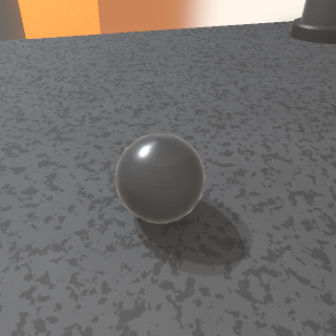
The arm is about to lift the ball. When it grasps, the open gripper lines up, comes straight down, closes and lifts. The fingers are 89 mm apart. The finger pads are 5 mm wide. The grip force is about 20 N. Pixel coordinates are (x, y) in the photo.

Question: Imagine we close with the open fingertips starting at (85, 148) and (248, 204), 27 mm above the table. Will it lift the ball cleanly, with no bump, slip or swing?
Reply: Yes.
